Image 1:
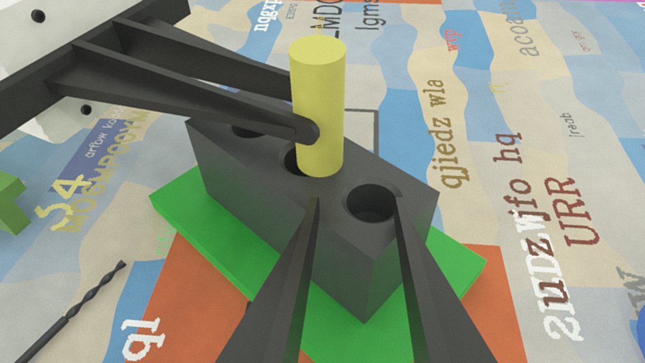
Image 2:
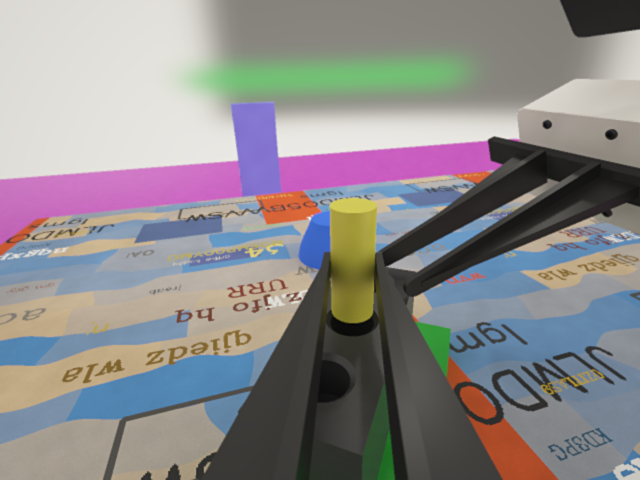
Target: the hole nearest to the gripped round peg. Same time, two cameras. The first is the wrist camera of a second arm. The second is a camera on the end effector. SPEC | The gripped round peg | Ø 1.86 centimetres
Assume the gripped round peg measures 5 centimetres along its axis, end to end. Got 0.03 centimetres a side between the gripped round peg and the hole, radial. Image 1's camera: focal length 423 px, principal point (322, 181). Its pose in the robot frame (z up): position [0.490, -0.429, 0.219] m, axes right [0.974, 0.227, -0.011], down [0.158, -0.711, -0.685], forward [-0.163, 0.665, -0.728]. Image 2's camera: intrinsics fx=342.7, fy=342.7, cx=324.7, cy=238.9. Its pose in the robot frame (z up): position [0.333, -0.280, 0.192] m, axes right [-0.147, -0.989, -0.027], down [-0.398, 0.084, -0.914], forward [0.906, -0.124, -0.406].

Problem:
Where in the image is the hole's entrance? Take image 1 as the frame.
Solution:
(306, 156)
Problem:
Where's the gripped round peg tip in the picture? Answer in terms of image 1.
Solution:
(319, 160)
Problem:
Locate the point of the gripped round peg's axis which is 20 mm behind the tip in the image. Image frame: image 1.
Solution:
(319, 122)
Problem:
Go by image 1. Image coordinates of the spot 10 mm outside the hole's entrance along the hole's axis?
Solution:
(305, 138)
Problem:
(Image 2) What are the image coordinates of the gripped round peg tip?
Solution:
(352, 310)
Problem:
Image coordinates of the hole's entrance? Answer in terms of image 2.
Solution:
(352, 318)
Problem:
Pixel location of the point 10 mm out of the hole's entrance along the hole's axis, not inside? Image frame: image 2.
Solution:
(352, 299)
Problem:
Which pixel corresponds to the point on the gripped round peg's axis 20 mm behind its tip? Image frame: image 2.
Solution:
(352, 271)
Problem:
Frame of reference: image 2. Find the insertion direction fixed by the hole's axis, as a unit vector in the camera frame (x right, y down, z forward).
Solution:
[0.03, 0.91, 0.41]
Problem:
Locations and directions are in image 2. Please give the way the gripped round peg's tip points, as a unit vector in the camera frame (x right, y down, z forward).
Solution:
[0.02, 0.91, 0.41]
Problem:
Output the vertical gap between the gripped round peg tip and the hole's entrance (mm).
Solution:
0.2
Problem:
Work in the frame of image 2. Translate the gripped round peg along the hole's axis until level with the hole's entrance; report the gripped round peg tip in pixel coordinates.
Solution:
(352, 310)
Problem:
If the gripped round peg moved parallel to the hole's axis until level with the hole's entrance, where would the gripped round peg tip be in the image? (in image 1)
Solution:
(320, 161)
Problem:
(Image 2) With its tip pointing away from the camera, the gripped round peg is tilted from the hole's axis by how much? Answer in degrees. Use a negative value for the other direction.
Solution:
0
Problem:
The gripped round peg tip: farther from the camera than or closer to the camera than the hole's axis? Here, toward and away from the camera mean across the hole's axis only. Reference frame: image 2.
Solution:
Farther
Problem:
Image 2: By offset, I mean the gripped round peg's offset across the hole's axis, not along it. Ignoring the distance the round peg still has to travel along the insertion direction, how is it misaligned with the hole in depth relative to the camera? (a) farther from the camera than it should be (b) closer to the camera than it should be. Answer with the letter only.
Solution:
a
